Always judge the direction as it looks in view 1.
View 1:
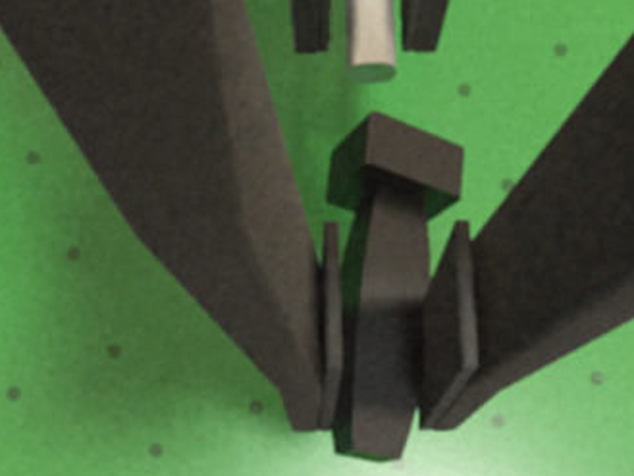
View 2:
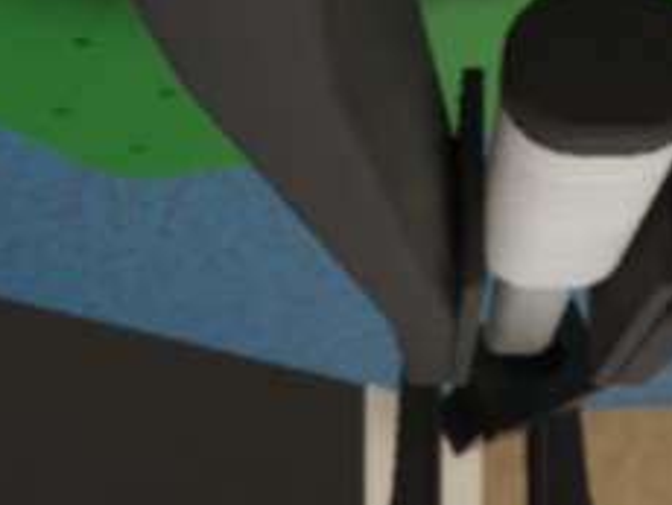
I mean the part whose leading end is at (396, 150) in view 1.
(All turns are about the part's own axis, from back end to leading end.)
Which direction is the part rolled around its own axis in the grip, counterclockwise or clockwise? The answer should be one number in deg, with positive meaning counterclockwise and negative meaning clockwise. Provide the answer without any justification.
-25
